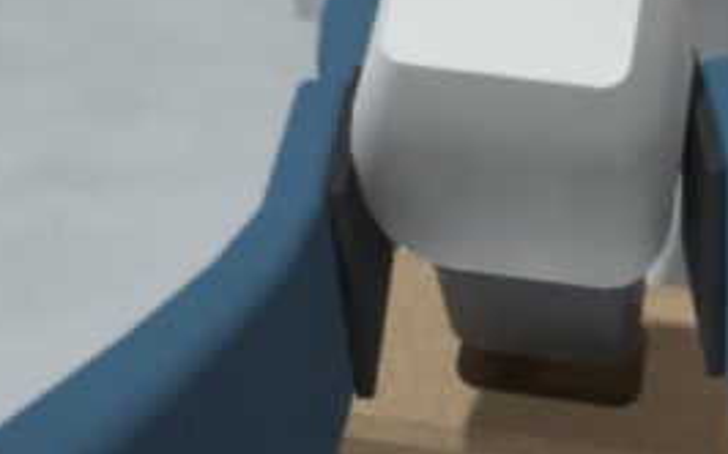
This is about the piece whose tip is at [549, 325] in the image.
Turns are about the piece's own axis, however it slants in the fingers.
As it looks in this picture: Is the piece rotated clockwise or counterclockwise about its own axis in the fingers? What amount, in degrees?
12° clockwise
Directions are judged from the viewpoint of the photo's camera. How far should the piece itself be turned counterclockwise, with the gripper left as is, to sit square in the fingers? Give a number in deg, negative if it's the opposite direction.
12
